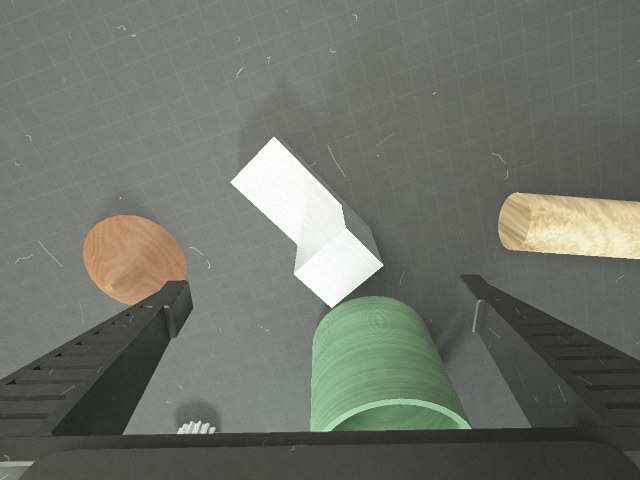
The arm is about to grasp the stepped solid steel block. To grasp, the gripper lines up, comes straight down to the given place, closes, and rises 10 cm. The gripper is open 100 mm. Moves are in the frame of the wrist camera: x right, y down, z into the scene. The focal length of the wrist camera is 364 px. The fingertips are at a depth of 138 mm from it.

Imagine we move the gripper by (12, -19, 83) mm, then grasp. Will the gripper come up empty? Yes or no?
No

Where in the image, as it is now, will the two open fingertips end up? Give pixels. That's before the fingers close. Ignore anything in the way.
(260, 242) and (425, 239)

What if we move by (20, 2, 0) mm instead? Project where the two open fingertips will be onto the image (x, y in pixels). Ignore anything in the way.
(243, 301) and (507, 295)

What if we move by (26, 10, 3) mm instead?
(261, 319) and (519, 314)

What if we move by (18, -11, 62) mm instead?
(264, 258) and (446, 254)

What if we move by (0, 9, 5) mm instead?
(196, 315) and (450, 310)

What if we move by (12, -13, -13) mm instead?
(211, 263) and (504, 257)

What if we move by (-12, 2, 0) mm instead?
(158, 300) and (422, 295)

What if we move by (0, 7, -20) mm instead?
(169, 327) and (479, 321)
